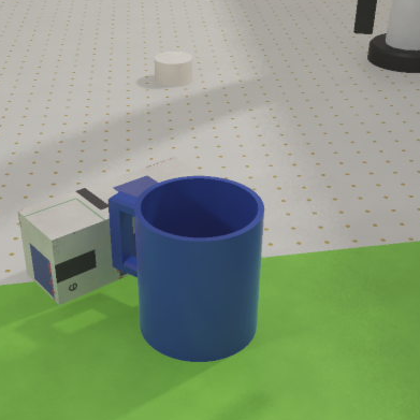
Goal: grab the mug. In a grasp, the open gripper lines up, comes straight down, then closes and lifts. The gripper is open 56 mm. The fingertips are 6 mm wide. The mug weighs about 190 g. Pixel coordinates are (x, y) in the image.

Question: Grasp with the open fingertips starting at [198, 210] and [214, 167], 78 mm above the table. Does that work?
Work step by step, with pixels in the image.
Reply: Way in: clear.
The fingers overlap it by 7 mm from their tips.
Width at the pads: 3 mm
Once gripped, the pads press on it head-on.
Weight: about 190 g
Center of mass: [190, 272], 33 mm horizontally from the middle of where it's gripped
The pads can hold that.
Answer: Yes
